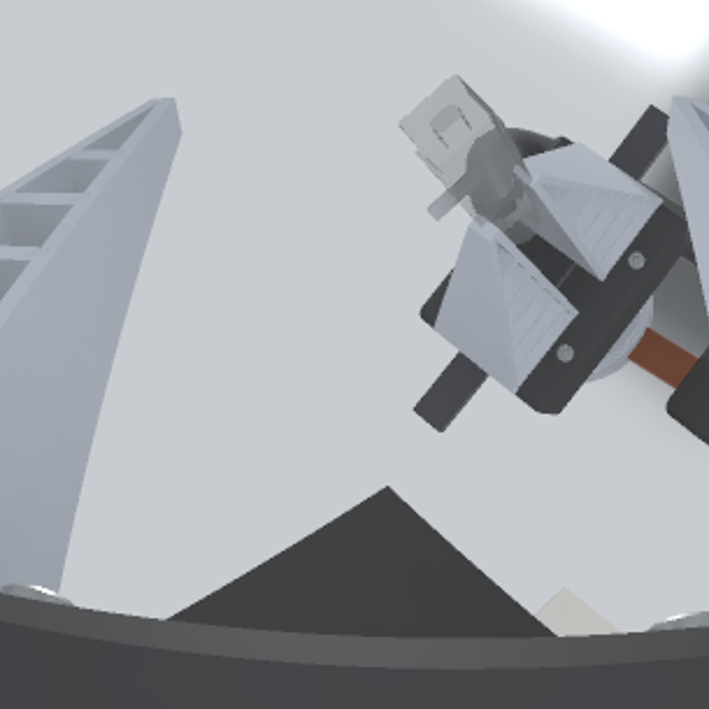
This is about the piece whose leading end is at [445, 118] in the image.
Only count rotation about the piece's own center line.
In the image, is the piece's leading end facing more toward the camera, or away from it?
toward

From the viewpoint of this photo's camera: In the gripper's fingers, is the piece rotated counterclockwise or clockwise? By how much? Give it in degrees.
clockwise, 10 degrees

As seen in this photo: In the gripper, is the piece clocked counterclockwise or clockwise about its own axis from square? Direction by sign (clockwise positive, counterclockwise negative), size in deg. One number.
10

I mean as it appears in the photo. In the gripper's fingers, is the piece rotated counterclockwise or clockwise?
clockwise

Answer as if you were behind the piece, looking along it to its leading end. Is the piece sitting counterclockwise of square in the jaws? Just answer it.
yes
